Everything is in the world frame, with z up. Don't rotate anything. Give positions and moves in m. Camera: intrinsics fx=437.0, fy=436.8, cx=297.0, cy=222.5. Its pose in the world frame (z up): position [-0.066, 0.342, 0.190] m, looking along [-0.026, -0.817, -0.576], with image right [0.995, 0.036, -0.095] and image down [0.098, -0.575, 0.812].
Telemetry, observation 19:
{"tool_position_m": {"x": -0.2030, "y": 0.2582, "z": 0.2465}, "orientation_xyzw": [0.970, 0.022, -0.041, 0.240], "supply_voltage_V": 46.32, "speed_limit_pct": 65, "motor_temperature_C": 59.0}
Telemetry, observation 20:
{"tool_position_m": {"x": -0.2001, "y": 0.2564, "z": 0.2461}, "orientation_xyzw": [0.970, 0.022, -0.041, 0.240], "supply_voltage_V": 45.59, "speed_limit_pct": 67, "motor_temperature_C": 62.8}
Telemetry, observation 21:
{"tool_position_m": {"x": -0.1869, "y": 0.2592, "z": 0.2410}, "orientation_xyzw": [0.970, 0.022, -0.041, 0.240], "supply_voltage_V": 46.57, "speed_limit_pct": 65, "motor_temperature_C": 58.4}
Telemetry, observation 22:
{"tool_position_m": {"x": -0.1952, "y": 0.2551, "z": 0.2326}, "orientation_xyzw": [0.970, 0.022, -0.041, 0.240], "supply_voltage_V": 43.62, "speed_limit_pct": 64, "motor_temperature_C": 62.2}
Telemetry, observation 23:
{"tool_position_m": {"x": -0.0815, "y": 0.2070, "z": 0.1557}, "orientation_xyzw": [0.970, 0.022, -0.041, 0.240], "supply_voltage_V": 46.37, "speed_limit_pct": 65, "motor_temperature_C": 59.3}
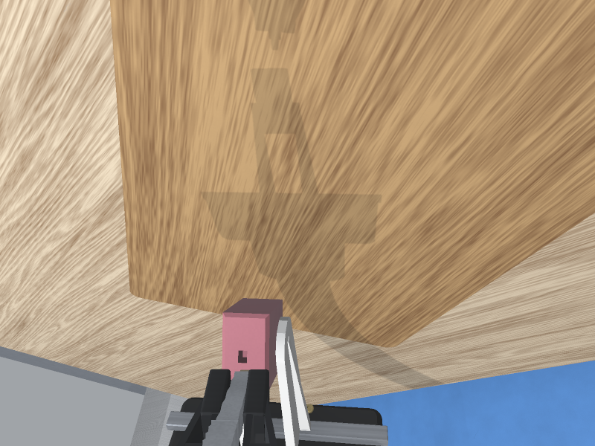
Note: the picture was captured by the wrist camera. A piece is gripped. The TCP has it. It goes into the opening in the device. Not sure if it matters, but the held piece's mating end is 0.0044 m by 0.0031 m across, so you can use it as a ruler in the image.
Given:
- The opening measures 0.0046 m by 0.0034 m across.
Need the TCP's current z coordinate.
0.1557 m
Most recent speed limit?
65%
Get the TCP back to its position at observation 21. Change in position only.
{"x": -0.1054, "y": 0.0522, "z": 0.0853}
